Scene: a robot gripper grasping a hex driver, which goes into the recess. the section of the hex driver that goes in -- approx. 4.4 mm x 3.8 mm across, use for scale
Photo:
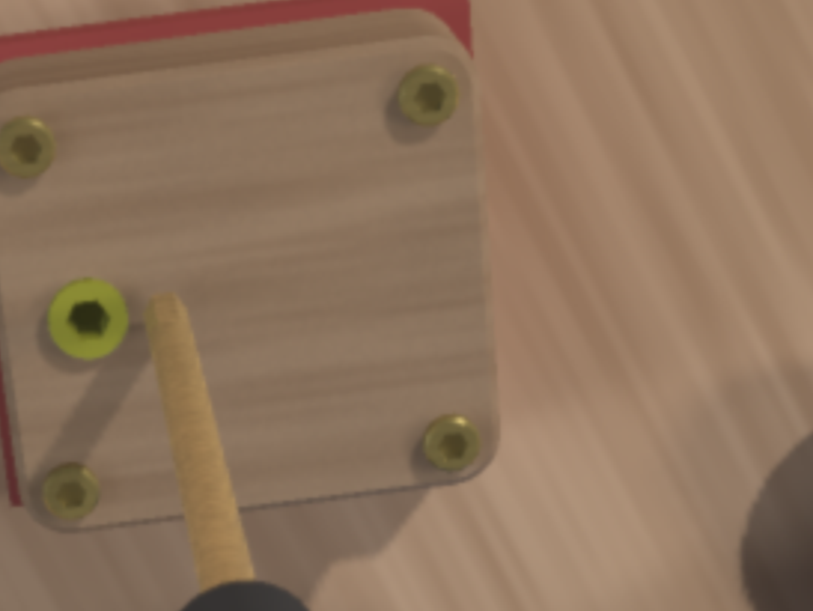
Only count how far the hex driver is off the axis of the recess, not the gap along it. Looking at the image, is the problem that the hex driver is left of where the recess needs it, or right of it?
It's right of it.
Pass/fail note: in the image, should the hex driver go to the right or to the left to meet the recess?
To the left
